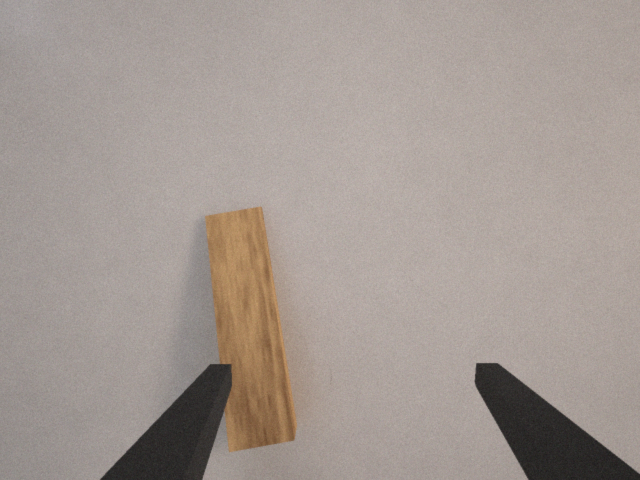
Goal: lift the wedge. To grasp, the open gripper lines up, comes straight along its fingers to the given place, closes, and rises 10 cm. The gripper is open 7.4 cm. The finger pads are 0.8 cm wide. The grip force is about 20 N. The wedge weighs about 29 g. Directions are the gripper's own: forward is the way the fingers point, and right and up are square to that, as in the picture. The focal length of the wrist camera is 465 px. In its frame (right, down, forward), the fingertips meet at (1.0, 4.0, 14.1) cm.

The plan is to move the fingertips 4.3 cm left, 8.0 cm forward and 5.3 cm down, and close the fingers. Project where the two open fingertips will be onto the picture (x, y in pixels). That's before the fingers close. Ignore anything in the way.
(181, 388) and (329, 387)

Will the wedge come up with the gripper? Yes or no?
Yes

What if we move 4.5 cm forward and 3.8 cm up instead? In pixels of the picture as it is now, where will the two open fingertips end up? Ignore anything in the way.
(248, 221) and (444, 220)

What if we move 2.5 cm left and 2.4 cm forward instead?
(172, 339) and (382, 338)
